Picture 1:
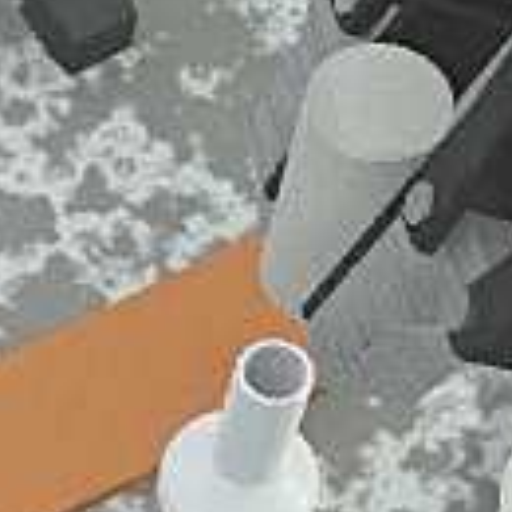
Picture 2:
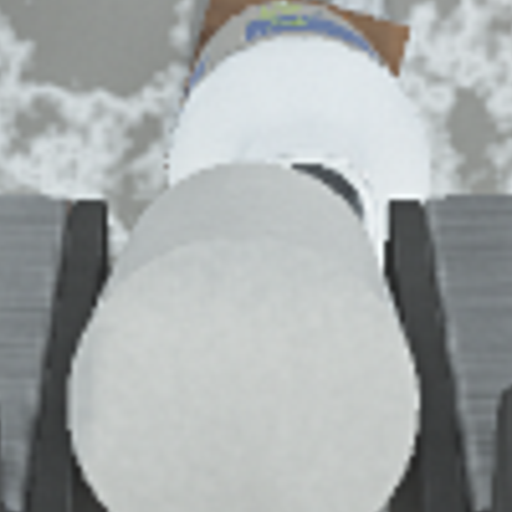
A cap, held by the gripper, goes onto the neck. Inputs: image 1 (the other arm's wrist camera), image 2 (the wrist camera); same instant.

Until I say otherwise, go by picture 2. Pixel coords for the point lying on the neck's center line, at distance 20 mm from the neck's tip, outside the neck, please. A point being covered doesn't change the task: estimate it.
(316, 279)

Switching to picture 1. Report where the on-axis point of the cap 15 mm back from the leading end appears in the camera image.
(353, 182)

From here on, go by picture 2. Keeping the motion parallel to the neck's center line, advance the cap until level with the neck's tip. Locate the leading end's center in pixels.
(250, 220)

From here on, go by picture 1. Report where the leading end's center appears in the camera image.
(325, 273)

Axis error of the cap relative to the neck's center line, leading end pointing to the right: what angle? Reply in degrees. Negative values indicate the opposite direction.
1

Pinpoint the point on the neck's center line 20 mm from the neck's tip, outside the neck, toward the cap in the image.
(310, 265)

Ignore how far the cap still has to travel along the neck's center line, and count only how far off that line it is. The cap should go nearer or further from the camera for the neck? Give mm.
Further, 4 mm.

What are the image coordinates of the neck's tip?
(275, 371)

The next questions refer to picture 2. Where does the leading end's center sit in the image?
(249, 291)

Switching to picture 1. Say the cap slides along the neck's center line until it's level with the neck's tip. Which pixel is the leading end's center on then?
(283, 397)

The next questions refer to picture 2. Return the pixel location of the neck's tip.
(307, 220)

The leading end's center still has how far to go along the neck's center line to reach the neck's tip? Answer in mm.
23 mm

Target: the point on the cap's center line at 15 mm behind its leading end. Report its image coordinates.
(246, 348)
